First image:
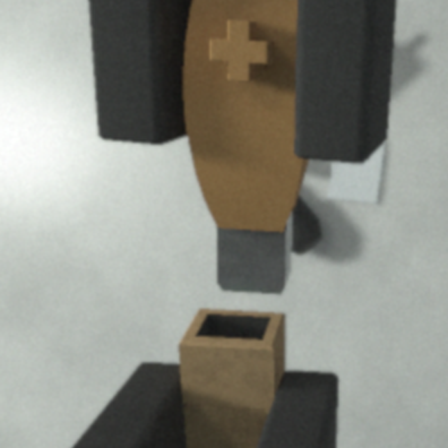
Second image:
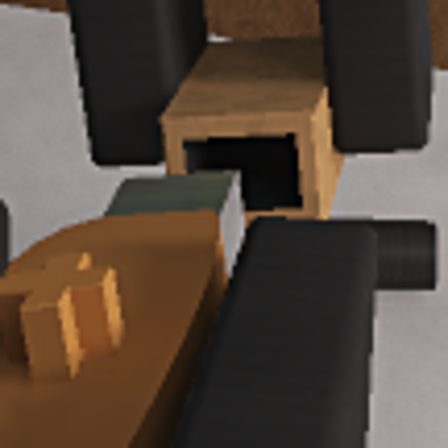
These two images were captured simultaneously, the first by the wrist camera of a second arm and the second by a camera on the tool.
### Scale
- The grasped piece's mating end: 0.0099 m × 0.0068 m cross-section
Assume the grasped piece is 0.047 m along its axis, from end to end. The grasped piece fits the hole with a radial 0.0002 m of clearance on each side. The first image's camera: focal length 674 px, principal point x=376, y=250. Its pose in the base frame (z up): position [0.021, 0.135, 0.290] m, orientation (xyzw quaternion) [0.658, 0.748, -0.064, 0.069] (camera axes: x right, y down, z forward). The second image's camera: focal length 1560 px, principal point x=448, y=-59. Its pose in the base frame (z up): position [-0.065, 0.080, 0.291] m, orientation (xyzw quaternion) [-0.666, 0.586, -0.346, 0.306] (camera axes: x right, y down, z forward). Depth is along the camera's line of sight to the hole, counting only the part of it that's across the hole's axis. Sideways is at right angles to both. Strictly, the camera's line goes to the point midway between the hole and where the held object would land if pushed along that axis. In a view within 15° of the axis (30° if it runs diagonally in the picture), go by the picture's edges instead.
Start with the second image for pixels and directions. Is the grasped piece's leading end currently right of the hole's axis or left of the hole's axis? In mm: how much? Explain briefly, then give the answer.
Tip at x=188, y=204, hole at x=242, y=174
Gap along the axis ≈ 7.4 mm
Pushed straight in, it lands at x=204, y=174
Its miss has a component of 35.0 px left
Scale that way ≈ 11.03 px/mm
Offset = 35.0 / 11.03 = 3.2 mm
Answer: left, 3.2 mm
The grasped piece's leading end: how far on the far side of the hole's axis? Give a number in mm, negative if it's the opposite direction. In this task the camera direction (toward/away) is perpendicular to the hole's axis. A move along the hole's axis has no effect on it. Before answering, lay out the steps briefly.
The second image: tip at x=188, y=204, hole at x=242, y=174
The first image: tip at x=255, y=285, hole at x=234, y=326
Let g be the gap along the axis, d the offset away from the second image's camera, and s the offset to the right in the second image
s ≈ -3.2 mm
In the second image it looks 4.2 mm out along the axis: 0.38 g + 0.93 d + 0.03 s = 4.2
In the first image it looks 5.9 mm out along the axis: 0.87 g + 0.36 d + 0.35 s = 5.9
Solving: g = 7.4 mm, d = 1.6 mm
Answer: 1.6
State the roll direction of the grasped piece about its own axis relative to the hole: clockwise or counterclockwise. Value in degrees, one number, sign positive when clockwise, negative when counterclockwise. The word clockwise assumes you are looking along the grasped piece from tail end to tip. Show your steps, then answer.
Across its tip, its midline runs from x=139, y=208 to x=237, y=201
Matched to the hole, that would run from x=139, y=207 to x=237, y=202
So it's rolled about 1° counterclockwise
Answer: -1
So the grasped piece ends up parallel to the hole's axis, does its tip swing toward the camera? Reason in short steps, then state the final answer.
Tip at x=188, y=204
30 mm back along its center line: x=101, y=403
If it were straight, that would be at x=103, y=369
The difference has a component of 32.8 px away from the camera
At about 13.47 px/mm, that's 32.8 / 13.47 = 2.4 mm
Its tail end leans asin(2.4 / 30) = 5° that way, so its tip points toward the camera
Answer: no
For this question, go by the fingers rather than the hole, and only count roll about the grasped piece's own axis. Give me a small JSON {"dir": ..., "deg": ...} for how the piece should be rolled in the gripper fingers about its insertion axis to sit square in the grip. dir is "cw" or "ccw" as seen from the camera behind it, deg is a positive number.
{"dir": "cw", "deg": 9}
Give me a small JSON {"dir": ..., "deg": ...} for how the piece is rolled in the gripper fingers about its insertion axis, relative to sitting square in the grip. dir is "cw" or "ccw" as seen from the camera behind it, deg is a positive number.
{"dir": "ccw", "deg": 9}
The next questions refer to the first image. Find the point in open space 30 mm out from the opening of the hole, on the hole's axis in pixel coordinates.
x=225, y=137
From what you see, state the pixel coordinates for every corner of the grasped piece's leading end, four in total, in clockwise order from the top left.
x=231, y=276, x=286, y=280, x=280, y=294, x=222, y=291
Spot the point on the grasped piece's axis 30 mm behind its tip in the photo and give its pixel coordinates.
x=256, y=81
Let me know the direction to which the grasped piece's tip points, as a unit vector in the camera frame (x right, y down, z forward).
[-0.06, 0.94, 0.32]
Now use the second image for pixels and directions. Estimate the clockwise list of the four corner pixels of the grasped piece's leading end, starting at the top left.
x=134, y=177, x=233, y=170, x=241, y=232, x=144, y=238
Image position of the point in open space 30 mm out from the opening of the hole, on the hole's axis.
x=178, y=320
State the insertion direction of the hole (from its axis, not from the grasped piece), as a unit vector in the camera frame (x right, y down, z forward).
[0.03, -0.21, 0.98]
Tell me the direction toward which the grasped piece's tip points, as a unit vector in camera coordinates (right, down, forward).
[0.04, -0.29, 0.96]
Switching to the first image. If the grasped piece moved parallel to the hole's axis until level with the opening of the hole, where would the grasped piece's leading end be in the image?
x=256, y=328
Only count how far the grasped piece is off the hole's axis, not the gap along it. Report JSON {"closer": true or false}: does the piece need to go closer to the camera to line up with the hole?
{"closer": false}
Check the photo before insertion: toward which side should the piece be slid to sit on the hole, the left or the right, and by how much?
The left, 3.4 mm
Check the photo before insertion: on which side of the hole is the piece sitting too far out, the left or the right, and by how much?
The right, 3.4 mm
